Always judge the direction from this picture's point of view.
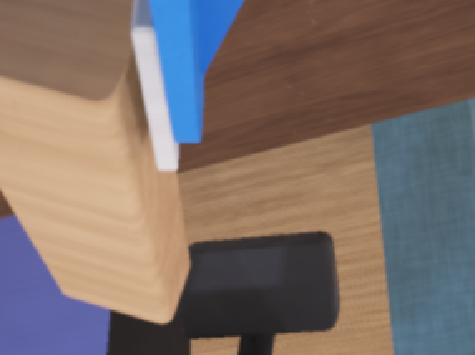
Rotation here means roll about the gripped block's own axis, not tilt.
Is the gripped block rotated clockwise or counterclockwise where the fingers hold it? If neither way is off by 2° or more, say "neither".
Clockwise
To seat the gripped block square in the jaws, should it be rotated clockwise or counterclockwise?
Counterclockwise
